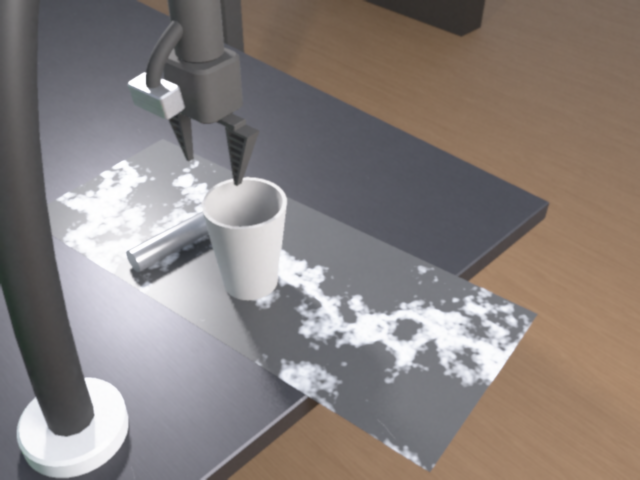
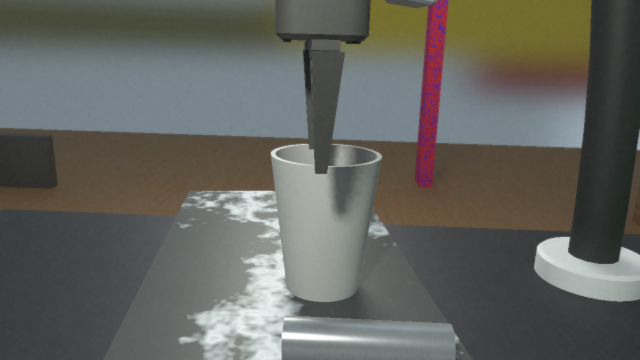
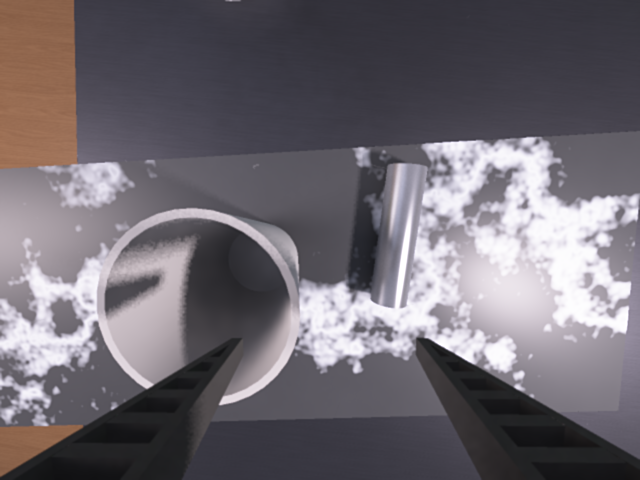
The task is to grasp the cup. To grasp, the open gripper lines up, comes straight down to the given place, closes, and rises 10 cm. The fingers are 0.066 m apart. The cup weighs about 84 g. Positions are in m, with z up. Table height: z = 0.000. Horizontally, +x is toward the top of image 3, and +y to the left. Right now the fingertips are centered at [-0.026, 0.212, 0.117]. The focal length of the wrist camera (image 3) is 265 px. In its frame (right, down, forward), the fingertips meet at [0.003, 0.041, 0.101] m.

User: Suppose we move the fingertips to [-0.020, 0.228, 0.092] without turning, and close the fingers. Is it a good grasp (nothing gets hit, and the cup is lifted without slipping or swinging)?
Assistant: Yes.
